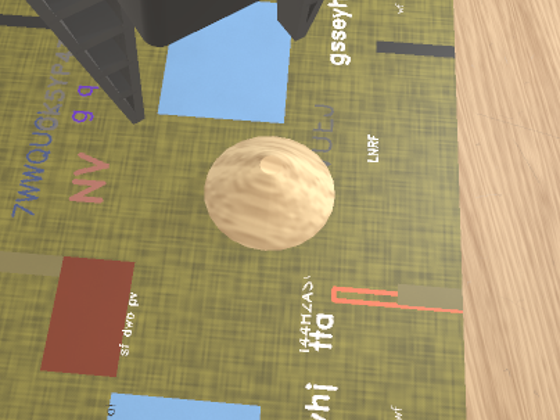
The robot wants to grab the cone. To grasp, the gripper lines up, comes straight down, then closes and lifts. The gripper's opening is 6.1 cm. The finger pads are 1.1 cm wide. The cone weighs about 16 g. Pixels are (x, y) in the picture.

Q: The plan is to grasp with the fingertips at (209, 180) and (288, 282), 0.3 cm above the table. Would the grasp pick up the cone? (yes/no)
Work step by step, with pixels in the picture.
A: Way in: a finger hits the cone at (219, 172).
Answer: no
